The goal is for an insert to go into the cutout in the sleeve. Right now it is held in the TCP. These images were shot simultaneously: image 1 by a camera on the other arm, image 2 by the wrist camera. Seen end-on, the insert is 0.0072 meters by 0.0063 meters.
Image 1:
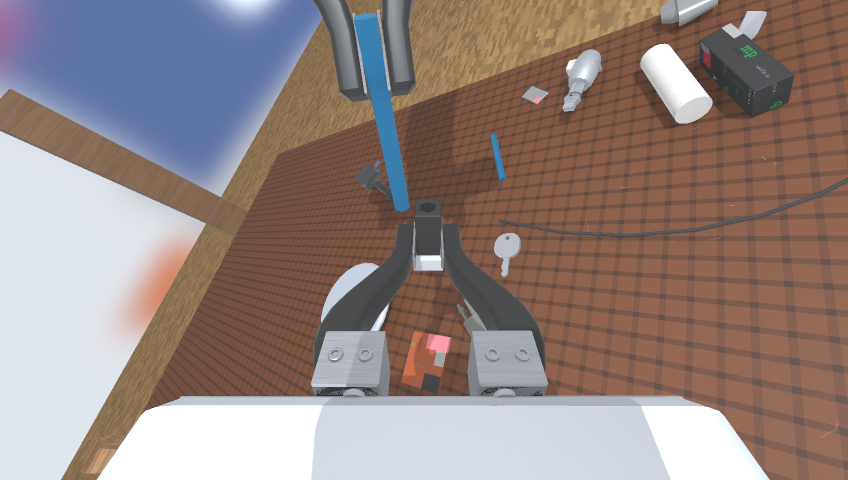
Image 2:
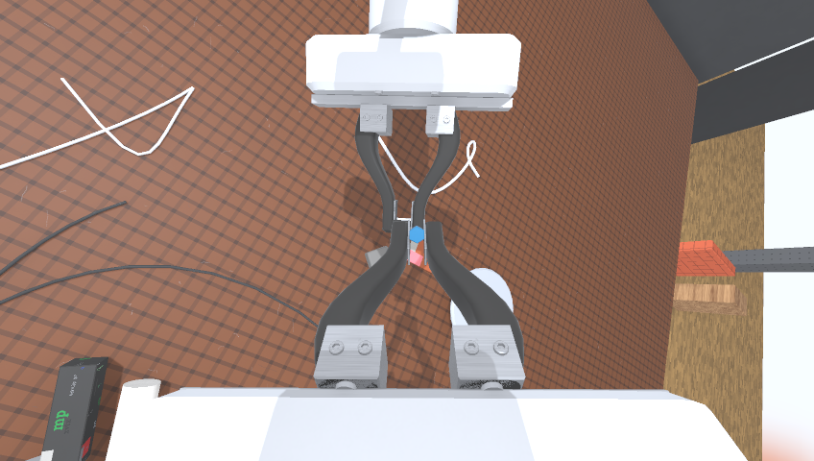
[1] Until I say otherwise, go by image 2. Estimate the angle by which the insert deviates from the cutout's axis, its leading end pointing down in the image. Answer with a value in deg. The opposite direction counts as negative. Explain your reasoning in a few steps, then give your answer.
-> Leading end at [416, 231]
50 mm back along its center line: [416, 233]
If it were straight, that would be at [407, 235]
The difference has a component of 1.6 px up in the image
At about 2.08 px/mm, that's 1.6 / 2.08 = 0.8 mm
Its rear end leans asin(0.8 / 50) = 1° that way, so its leading end points down in the image
Final answer: 1
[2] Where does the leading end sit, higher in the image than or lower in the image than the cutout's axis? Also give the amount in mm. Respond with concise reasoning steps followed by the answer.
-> Leading end at [416, 231], cutout at [400, 229]
Gap along the axis ≈ 0.4 mm
Pushed straight in, it lands at [416, 231]
Its miss has a component of 1.0 px down in the image
Scale that way ≈ 1.56 px/mm
Offset = 1.0 / 1.56 = 0.6 mm
Final answer: Lower, 0.6 mm
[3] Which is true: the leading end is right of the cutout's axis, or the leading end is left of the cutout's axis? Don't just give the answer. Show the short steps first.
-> Leading end at [416, 231], cutout at [400, 229]
Gap along the axis ≈ 0.4 mm
Pushed straight in, it lands at [416, 231]
Its miss has a component of 16.8 px right
Scale that way ≈ 1.55 px/mm
Offset = 16.8 / 1.55 = 10.8 mm
Final answer: Right
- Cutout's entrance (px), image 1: [427, 207]
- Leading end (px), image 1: [402, 206]
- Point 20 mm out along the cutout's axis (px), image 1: [427, 166]
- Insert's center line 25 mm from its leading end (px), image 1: [392, 155]
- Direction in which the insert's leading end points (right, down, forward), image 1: [0.11, 0.70, 0.70]
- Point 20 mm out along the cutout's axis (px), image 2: [395, 231]
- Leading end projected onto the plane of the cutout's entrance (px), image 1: [402, 207]
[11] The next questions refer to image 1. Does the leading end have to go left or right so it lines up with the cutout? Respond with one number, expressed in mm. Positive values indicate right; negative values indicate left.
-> 10.9
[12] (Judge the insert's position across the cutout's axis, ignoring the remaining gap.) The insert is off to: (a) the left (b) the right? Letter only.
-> a
